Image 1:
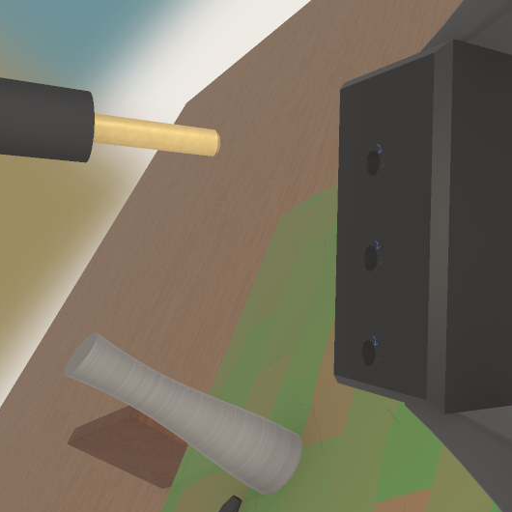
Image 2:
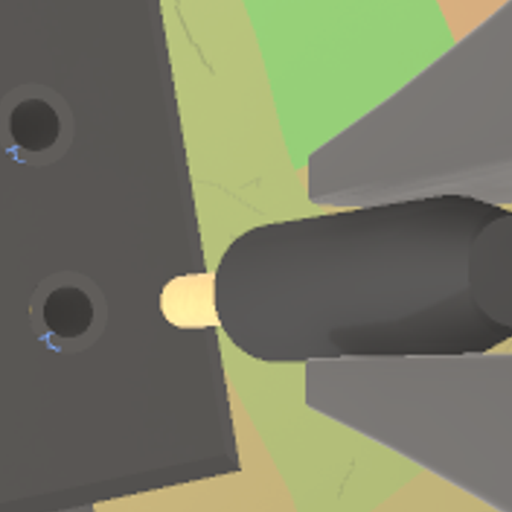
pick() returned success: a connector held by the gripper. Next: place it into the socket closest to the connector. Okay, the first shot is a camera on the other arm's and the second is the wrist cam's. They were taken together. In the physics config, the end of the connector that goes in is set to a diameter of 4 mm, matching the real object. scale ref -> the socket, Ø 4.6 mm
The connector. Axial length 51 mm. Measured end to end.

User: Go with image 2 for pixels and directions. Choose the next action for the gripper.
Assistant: It's lined up and straight, so guide it straight in.
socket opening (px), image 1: [372, 163]
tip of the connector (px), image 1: [217, 143]
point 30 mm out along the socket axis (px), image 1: [202, 141]
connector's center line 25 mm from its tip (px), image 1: [28, 119]
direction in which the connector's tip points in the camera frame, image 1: [0.80, 0.01, 0.60]
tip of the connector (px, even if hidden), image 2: [182, 302]
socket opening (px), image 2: [68, 312]
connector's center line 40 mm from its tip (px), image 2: [426, 279]
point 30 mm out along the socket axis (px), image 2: [194, 301]
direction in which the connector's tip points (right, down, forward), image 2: [-0.46, -0.01, 0.89]
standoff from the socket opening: 27.8 mm
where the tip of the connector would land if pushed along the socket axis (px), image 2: [67, 312]
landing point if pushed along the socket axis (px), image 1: [373, 163]
